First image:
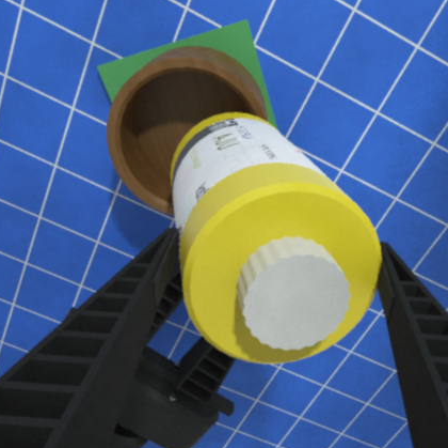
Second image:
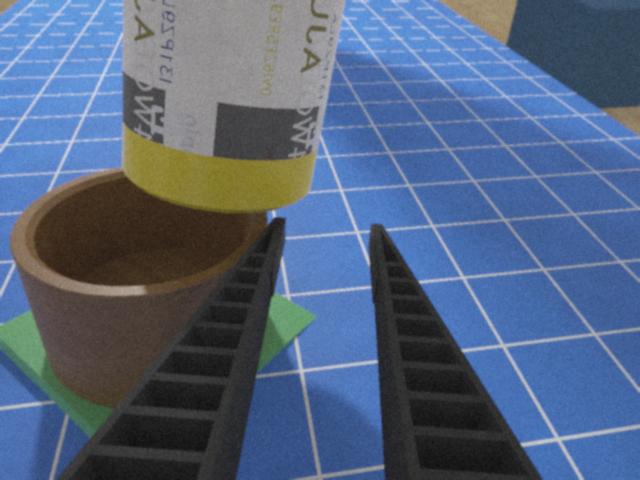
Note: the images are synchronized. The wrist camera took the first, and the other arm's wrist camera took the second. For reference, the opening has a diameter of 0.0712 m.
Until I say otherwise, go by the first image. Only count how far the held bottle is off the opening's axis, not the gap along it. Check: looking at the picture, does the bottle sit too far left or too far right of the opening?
Too far right
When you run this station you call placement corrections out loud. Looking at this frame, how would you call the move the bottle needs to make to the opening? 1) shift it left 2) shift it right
1
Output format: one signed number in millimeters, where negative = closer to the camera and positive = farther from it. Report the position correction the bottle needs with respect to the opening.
-5.6
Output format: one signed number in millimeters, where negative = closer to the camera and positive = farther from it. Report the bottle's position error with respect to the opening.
5.6
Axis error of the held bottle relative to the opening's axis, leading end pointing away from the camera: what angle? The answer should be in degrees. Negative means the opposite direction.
+5
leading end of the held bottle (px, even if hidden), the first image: (233, 175)
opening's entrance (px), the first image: (189, 144)
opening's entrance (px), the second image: (147, 216)
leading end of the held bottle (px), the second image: (220, 176)
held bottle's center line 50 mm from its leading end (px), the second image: (235, 18)
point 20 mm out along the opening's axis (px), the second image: (139, 164)
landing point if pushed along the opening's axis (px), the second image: (221, 214)
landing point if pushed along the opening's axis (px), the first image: (234, 165)
